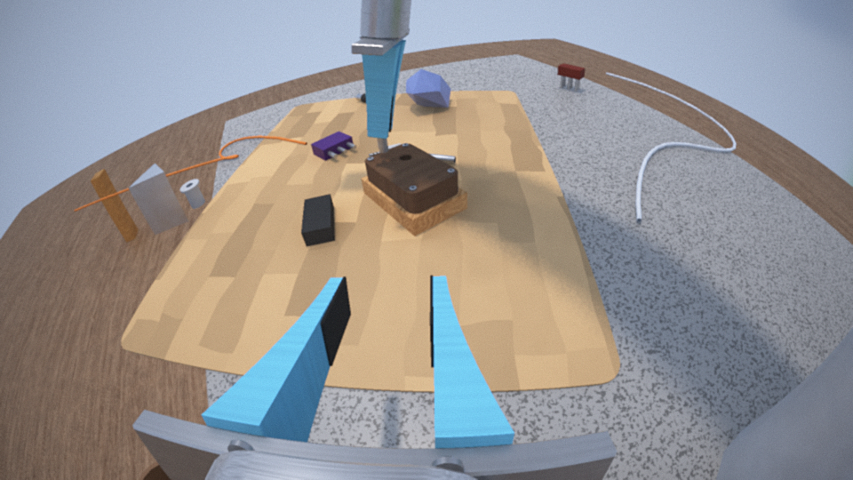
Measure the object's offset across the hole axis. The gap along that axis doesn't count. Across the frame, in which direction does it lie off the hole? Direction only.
left
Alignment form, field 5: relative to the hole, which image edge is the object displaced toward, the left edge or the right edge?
Left edge
